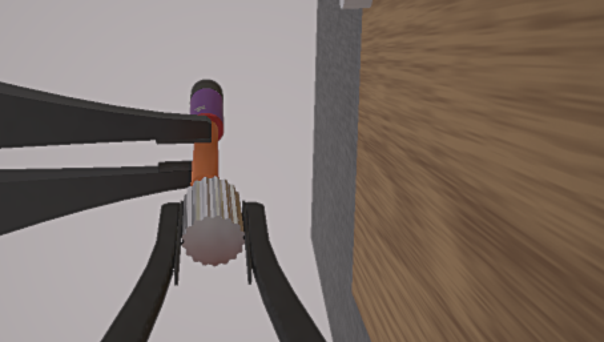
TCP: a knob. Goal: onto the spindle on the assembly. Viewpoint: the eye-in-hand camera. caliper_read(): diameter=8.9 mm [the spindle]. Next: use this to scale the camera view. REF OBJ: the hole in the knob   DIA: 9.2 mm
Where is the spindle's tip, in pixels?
[205, 186]

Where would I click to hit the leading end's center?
[211, 201]

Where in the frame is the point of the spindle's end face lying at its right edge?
[219, 186]

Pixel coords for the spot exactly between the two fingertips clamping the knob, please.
[212, 206]

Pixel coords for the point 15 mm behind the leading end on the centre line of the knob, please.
[213, 230]

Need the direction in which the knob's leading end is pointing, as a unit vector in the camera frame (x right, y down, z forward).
[-0.06, -0.55, 0.83]

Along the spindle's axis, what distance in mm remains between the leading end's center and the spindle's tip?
9.3 mm

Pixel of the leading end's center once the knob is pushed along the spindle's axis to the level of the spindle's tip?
[211, 184]

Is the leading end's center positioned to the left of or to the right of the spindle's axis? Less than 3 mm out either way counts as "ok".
ok

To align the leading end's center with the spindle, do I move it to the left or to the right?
left

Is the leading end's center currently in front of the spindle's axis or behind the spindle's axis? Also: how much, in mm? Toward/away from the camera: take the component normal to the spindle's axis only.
0.7 mm in front

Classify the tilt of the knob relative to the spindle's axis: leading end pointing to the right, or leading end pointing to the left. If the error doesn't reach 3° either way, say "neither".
neither
